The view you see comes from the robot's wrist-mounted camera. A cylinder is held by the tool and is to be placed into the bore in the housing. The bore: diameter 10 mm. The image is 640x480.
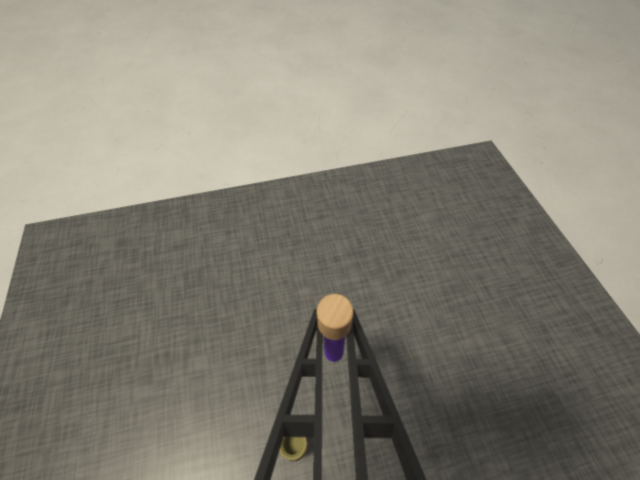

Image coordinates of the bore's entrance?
[292, 443]
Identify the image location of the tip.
[334, 352]
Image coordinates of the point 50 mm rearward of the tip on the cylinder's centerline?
[334, 319]
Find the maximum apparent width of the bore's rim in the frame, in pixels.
22 px
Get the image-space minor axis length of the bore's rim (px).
19 px
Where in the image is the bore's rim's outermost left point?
[282, 443]
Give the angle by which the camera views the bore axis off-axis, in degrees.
5°
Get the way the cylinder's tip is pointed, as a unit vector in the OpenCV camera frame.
[0.03, 0.52, 0.85]
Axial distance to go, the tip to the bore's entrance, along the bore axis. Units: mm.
Can't tell exactly when looking along the axis: about 16 to 38 mm. A look from the side would settle it.
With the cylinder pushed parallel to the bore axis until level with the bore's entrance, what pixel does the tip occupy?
[332, 367]
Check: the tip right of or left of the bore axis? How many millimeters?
right, 21.6 mm
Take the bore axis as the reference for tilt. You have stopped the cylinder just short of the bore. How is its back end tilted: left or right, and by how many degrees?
Left, 2°
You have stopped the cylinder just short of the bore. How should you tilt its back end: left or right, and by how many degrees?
Right, 2°
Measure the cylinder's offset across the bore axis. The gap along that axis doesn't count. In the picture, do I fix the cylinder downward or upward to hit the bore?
Fix it downward in the picture.
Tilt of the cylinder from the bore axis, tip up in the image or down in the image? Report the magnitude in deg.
up, 2°
